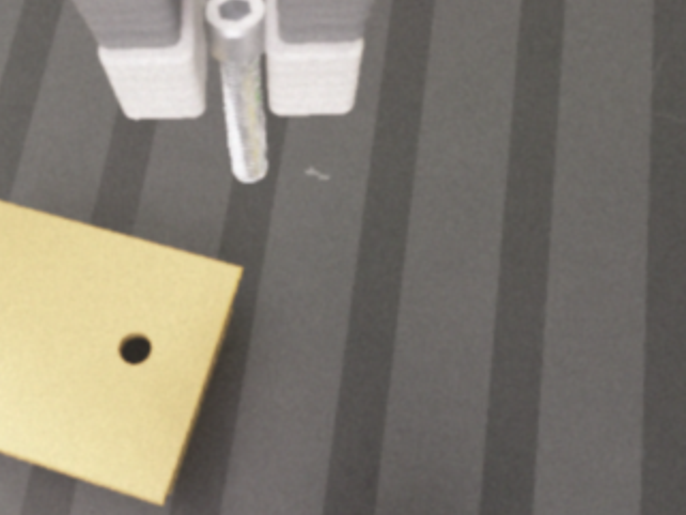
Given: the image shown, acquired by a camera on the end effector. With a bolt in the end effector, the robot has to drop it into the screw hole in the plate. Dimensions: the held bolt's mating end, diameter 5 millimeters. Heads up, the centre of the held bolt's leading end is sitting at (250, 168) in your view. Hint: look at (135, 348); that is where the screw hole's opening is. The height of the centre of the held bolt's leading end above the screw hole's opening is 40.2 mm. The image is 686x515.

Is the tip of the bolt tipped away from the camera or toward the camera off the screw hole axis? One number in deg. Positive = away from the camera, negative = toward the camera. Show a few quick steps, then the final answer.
Tip at (250, 168)
30 mm back along its center line: (235, 12)
If it were straight, that would be at (236, 48)
The difference has a component of 37.0 px away from the camera
At about 7.33 px/mm, that's 37.0 / 7.33 = 5.0 mm
Its rear end leans asin(5.0 / 30) = 10° that way, so its tip points toward the camera
So: -10

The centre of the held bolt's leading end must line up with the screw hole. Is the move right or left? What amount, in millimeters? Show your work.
Tip at (250, 168), screw hole at (135, 348)
Gap along the axis ≈ 40.2 mm
Pushed straight in, it lands at (261, 268)
Its miss has a component of 144.3 px right
Scale that way ≈ 5.46 px/mm
Offset = 144.3 / 5.46 = 26.4 mm
So: left, 26.4 mm

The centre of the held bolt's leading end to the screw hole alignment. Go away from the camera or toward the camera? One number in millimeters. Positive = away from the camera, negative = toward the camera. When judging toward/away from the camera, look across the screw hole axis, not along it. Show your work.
Tip at (250, 168), screw hole at (135, 348)
Gap along the axis ≈ 40.2 mm
Pushed straight in, it lands at (261, 268)
Its miss has a component of 37.6 px away from the camera
Scale that way ≈ 5.14 px/mm
Offset = 37.6 / 5.14 = 7.3 mm
So: -7.3
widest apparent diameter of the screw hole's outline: 35 px
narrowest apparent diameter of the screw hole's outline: 33 px
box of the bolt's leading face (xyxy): [233, 155, 266, 182]
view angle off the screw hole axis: 19°
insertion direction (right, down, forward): [0.08, 0.34, 0.94]
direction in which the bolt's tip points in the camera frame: [0.09, 0.50, 0.86]
